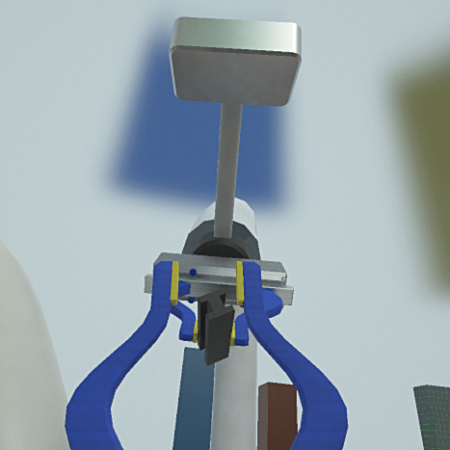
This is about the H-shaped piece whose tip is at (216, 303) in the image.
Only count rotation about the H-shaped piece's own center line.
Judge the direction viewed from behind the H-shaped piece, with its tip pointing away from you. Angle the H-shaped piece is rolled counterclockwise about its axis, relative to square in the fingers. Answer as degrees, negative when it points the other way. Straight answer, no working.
-29
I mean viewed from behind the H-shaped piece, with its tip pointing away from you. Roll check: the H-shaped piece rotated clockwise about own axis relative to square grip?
Yes
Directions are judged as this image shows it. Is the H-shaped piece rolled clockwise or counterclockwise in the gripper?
Counterclockwise
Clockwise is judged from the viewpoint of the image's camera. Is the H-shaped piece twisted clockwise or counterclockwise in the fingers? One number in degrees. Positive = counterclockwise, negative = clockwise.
29
